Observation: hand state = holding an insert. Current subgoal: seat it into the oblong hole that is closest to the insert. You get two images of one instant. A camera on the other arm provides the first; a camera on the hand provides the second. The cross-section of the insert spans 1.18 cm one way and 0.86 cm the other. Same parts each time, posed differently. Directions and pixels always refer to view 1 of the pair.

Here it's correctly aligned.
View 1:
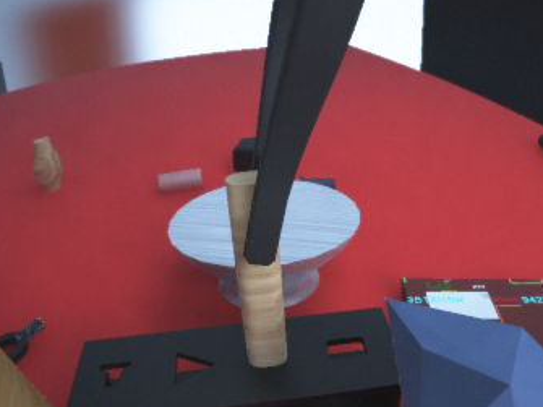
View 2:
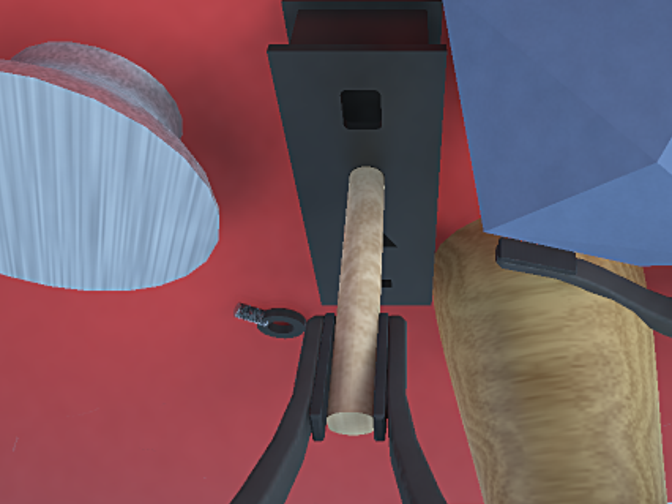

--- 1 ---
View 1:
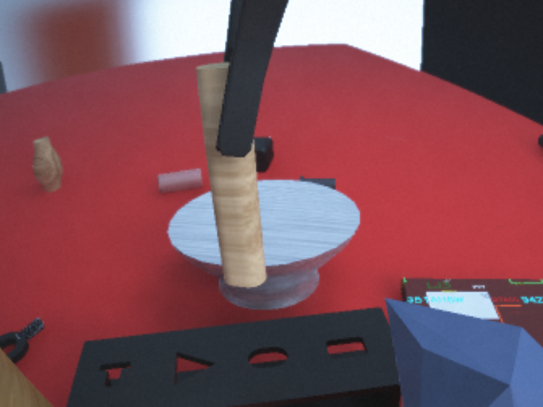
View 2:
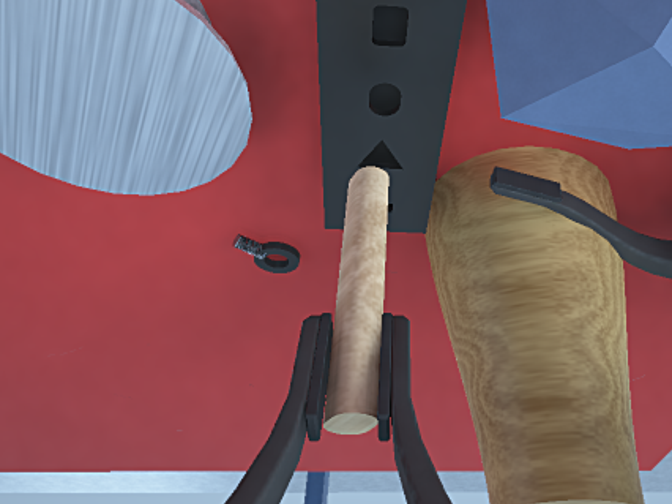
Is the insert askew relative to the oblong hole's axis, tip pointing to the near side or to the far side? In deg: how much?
0°

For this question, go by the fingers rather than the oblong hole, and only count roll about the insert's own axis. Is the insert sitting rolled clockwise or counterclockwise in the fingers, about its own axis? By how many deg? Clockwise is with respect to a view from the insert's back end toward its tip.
clockwise, 29°

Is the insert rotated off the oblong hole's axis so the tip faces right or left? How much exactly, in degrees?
right, 1°

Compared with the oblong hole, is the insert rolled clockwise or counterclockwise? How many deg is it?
clockwise, 24°

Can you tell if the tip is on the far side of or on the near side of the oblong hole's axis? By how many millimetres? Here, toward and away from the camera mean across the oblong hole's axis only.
far side, 3.1 mm
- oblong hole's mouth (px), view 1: (267, 357)
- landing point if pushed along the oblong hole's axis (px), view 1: (254, 351)

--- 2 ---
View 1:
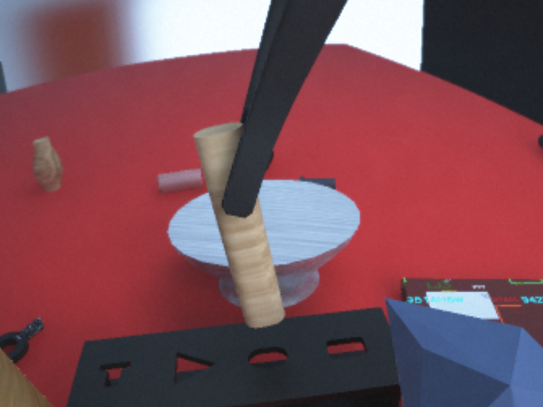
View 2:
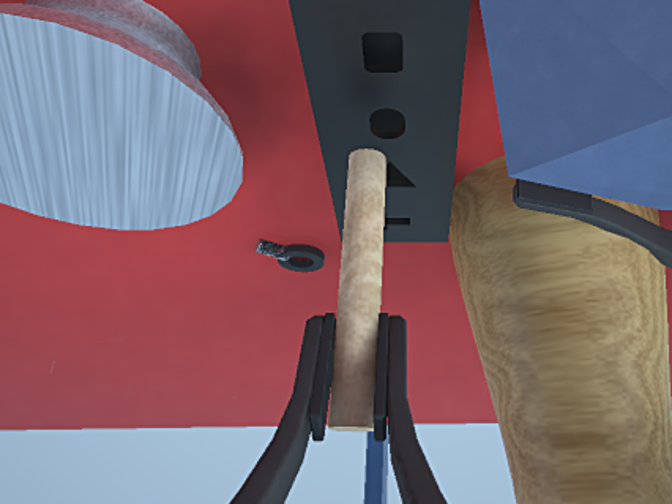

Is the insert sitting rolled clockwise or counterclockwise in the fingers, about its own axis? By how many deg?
0°

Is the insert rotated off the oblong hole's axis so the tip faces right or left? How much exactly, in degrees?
right, 7°

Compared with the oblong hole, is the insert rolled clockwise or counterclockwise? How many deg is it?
clockwise, 1°

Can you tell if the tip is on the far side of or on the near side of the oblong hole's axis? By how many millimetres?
far side, 4.3 mm
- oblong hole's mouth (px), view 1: (267, 357)
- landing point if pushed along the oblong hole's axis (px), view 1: (268, 347)

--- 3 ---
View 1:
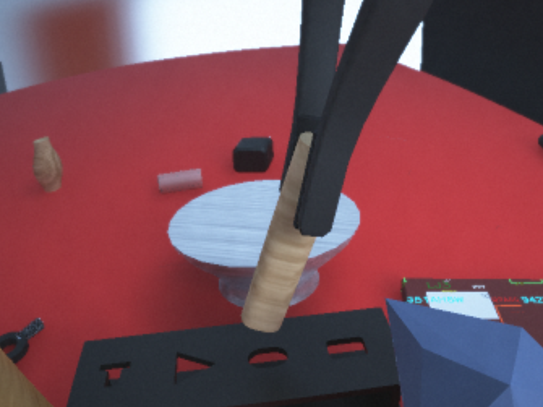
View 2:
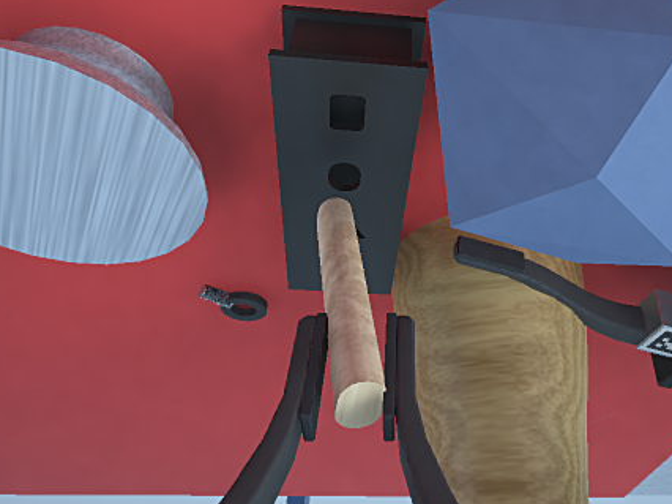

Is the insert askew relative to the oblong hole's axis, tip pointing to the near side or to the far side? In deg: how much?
far side, 10°

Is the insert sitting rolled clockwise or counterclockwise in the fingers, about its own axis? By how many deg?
clockwise, 12°

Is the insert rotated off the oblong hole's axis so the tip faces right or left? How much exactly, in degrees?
left, 18°

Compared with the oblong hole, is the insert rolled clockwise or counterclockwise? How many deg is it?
clockwise, 8°

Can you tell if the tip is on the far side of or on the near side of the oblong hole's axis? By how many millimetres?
far side, 1.7 mm
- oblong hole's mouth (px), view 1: (267, 357)
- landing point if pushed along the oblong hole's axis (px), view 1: (265, 353)

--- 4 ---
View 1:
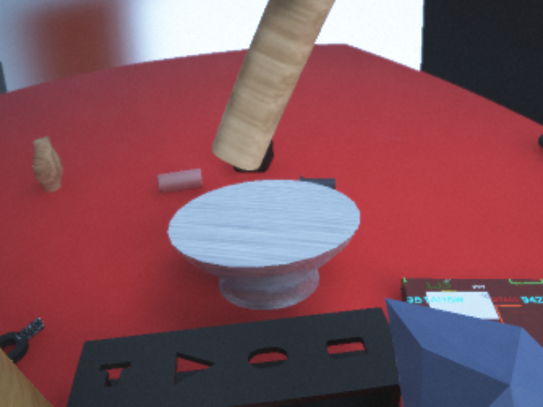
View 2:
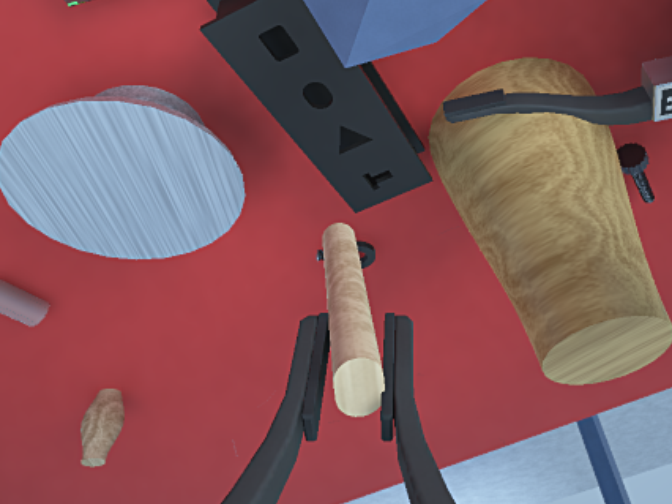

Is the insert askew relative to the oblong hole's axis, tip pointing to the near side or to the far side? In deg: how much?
far side, 14°

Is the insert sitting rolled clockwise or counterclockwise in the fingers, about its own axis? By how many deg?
counterclockwise, 5°

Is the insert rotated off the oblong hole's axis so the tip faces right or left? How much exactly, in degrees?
left, 22°

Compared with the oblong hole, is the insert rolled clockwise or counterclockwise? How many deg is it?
clockwise, 24°

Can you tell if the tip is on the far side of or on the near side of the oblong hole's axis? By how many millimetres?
near side, 3.1 mm
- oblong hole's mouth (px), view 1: (267, 357)
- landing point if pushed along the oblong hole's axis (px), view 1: (259, 365)
